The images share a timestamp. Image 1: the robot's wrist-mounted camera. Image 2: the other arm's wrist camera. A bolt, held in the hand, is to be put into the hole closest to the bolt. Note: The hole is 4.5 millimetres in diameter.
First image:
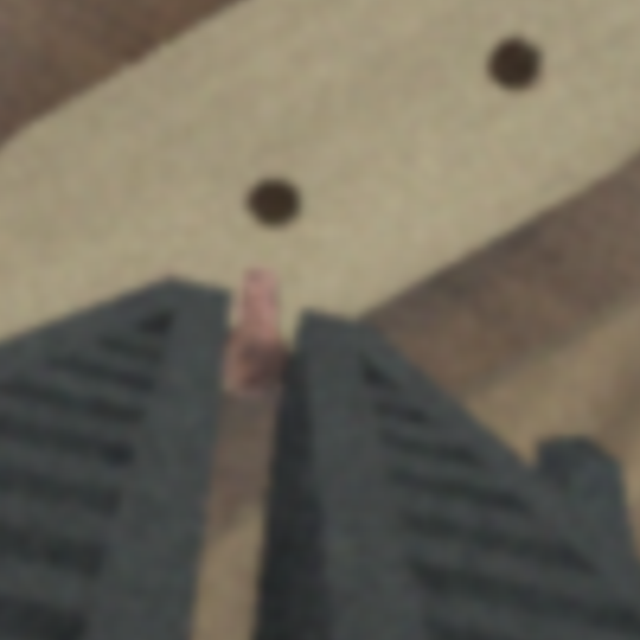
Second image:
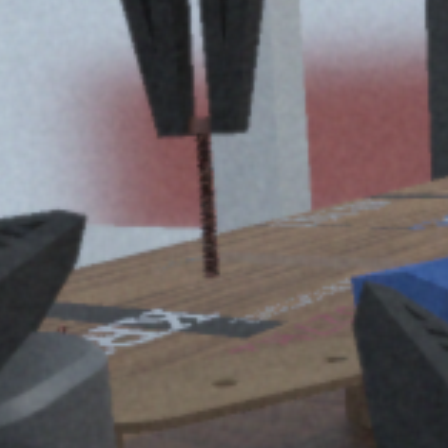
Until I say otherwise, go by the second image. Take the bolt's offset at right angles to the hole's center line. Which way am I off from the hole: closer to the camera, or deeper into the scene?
Closer to the camera.

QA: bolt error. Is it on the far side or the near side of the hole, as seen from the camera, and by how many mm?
Near side, 2.5 mm

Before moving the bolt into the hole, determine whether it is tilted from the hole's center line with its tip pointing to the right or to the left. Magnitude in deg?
Left, 0.7°
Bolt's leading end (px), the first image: (259, 284)
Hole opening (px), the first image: (273, 205)
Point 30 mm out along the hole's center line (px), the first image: (264, 282)
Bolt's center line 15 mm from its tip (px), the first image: (256, 325)
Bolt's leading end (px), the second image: (211, 277)
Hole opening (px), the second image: (224, 382)
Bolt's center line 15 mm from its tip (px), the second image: (206, 188)
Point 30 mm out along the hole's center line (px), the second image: (211, 212)
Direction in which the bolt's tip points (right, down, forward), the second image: [0.06, 0.99, 0.16]
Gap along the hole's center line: 19.4 mm
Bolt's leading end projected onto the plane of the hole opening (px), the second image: (220, 387)
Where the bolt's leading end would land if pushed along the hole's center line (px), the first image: (266, 234)
